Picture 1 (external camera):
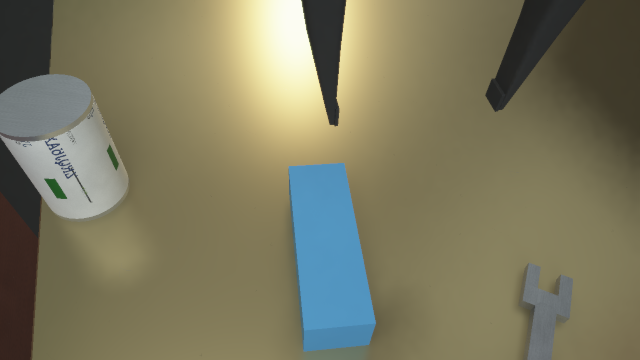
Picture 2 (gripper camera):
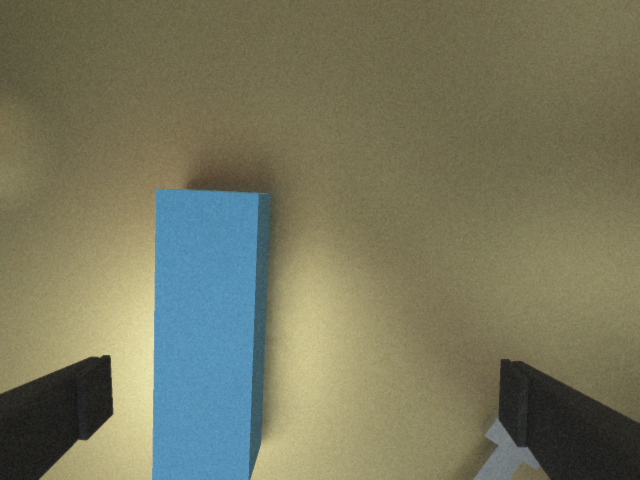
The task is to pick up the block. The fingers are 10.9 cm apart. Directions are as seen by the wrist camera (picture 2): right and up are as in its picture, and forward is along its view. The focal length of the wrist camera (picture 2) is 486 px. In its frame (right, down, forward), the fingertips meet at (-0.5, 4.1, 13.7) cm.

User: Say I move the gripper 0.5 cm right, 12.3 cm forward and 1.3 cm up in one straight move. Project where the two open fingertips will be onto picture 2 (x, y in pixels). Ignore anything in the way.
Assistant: (218, 292) and (422, 293)

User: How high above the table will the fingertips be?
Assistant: 2.7 cm

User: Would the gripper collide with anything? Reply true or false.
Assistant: true
